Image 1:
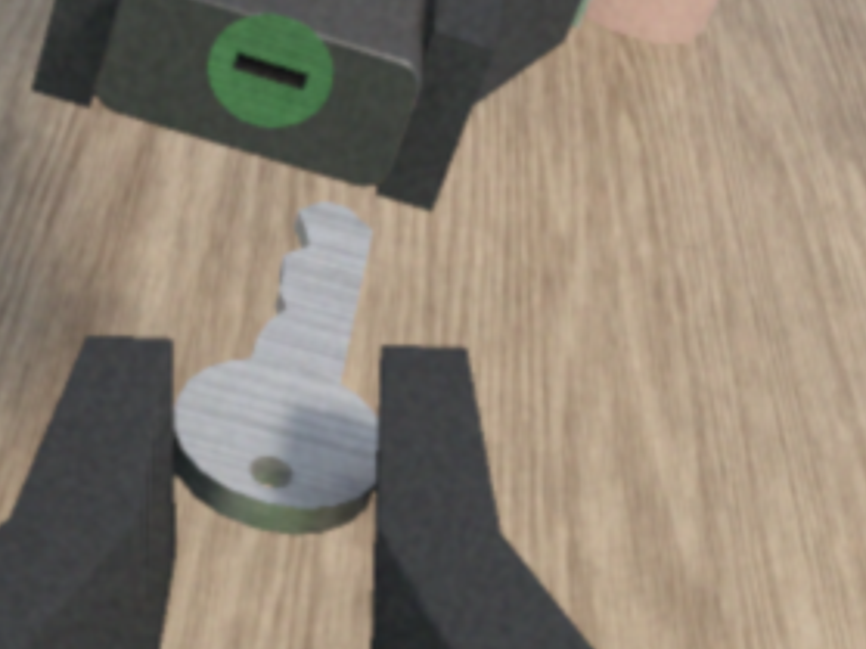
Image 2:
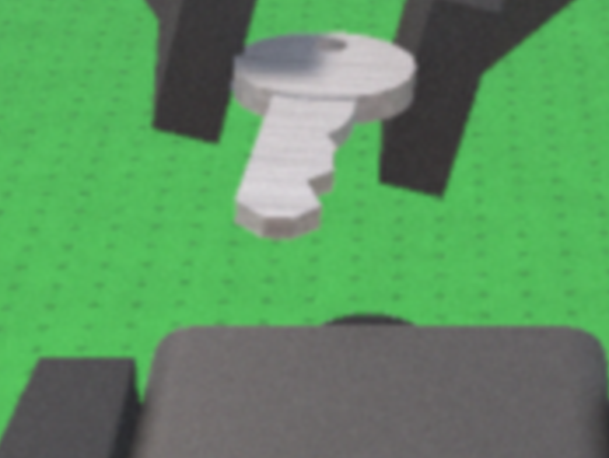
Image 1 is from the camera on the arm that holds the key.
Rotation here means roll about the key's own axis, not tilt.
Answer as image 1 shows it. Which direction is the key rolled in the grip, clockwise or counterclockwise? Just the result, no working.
clockwise
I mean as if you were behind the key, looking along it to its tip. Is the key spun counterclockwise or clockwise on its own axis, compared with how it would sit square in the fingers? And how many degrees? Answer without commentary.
clockwise, 13.0°
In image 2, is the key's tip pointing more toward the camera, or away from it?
toward
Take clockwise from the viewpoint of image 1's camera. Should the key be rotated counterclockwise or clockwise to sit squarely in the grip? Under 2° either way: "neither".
counterclockwise
